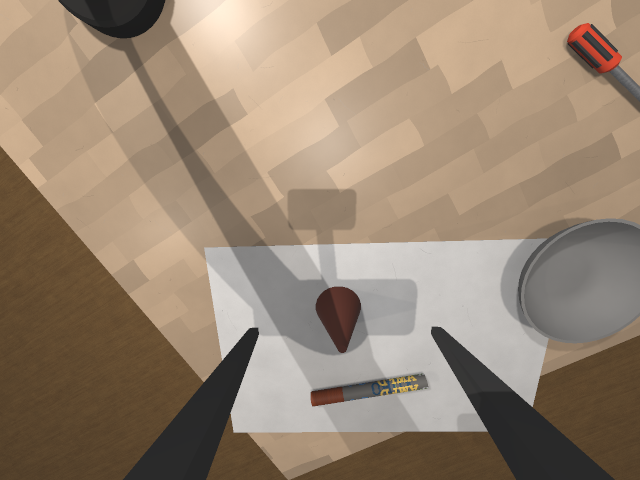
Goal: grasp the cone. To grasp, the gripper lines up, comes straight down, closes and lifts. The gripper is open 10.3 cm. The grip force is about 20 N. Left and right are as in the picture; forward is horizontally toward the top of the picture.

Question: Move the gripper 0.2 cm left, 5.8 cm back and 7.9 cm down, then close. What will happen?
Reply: It's held firmly, and lifts cleanly.

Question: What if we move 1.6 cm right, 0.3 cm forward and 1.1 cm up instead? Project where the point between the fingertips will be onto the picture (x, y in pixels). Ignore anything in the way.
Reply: [374, 337]

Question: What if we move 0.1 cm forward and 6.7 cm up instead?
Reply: [358, 450]

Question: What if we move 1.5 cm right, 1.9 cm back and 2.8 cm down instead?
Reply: [361, 330]

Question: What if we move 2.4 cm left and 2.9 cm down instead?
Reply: [307, 305]
